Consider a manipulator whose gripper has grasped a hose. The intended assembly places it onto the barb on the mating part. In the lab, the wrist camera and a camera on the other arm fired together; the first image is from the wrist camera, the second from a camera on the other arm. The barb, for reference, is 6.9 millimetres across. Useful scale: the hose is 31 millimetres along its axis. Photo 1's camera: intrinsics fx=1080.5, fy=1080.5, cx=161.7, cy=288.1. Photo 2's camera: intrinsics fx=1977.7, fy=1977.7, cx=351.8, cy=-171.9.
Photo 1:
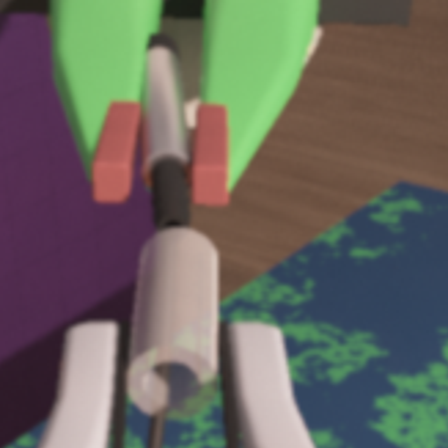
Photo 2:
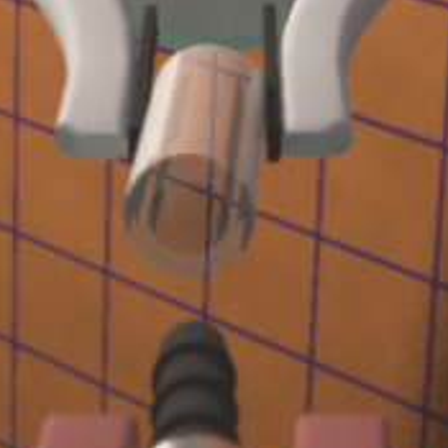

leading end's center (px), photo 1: (179, 260)
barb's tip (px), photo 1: (172, 229)
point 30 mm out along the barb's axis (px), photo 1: (181, 326)
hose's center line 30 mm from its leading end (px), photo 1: (172, 378)
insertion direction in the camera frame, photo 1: [-0.03, -0.52, 0.85]
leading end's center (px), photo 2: (189, 217)
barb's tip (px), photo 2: (193, 350)
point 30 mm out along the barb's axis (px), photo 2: (190, 200)
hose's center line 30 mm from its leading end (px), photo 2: (209, 101)
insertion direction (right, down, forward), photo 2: [0.09, 0.22, -0.97]
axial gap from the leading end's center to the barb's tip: 17.5 mm
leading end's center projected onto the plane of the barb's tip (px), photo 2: (190, 306)
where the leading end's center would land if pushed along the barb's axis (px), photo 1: (174, 209)
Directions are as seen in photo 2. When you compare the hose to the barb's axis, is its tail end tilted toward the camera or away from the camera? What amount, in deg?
away, 1°
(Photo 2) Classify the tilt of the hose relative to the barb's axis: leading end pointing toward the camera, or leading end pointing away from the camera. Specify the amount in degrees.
toward, 1°
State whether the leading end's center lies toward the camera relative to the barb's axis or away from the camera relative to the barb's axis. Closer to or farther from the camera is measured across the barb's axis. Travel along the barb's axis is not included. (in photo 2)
toward
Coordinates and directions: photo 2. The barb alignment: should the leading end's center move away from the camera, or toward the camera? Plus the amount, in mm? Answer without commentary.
away, 3.9 mm
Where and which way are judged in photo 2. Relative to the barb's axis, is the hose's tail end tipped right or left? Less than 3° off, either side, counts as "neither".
right
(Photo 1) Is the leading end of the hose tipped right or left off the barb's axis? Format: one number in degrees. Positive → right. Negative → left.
4
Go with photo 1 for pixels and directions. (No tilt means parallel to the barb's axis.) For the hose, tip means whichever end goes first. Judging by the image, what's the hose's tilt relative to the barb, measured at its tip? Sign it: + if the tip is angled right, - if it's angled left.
4°
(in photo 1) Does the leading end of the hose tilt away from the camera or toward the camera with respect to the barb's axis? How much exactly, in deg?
toward, 1°
